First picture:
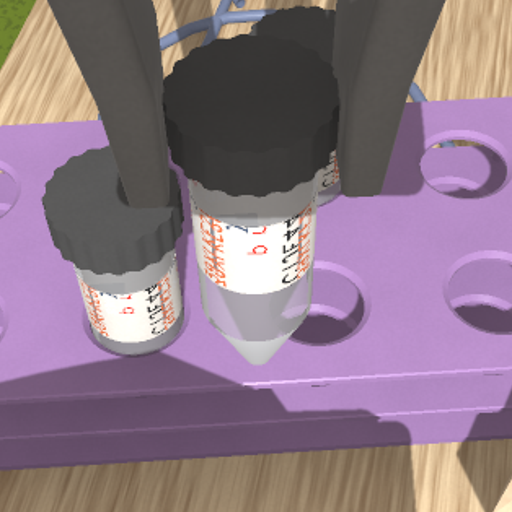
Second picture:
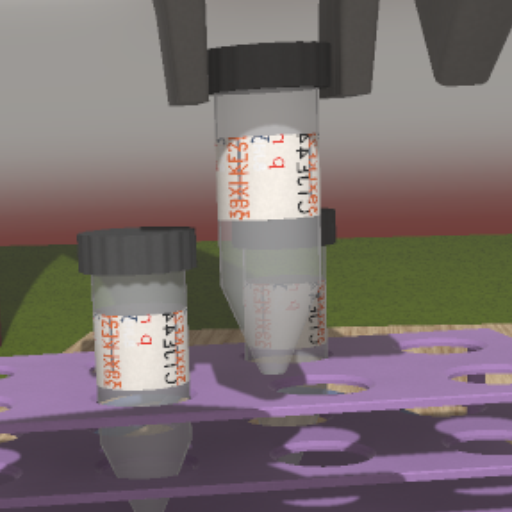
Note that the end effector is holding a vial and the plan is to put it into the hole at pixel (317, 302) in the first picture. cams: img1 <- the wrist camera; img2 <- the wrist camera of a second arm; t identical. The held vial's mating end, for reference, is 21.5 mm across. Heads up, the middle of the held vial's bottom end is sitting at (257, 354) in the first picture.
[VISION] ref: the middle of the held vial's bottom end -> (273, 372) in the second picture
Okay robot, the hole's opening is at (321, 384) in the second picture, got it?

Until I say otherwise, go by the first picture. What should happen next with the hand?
Shift the vial 1.27 cm right and 2.02 cm away from the camera. Then slide it straight in.
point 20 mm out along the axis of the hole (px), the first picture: (321, 243)
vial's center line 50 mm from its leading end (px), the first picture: (253, 179)
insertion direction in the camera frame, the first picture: [0.02, 0.51, 0.86]
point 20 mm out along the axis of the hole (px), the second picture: (320, 299)
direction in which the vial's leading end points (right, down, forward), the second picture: [0.05, 0.98, 0.20]
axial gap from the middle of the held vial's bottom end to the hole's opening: 0.72 cm
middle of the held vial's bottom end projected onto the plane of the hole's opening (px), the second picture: (273, 404)
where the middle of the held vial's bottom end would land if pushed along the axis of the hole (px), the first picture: (258, 373)
